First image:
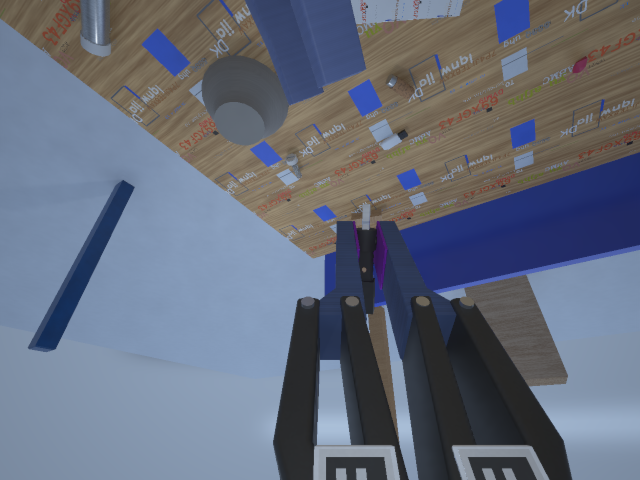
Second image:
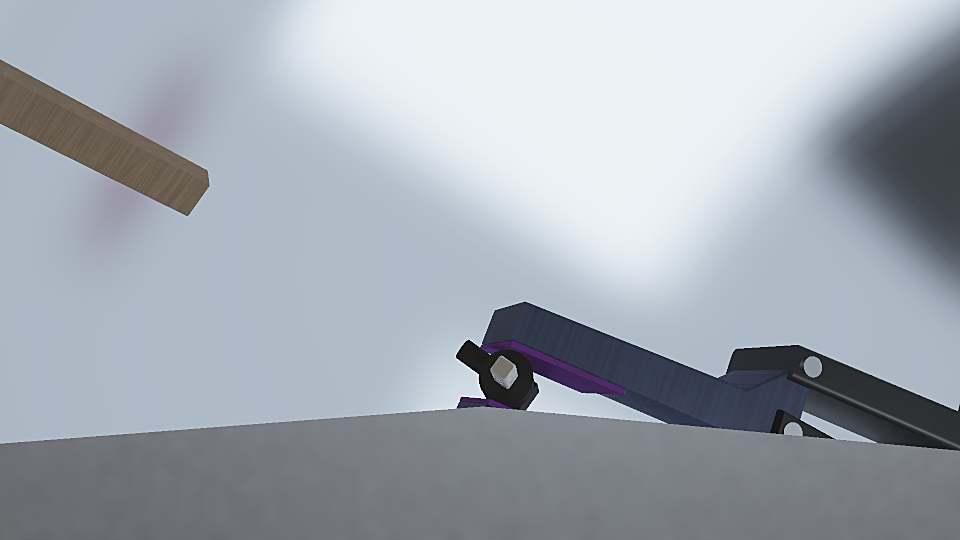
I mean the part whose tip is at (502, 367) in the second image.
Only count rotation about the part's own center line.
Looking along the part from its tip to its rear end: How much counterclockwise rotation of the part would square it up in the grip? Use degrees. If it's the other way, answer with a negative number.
15.1
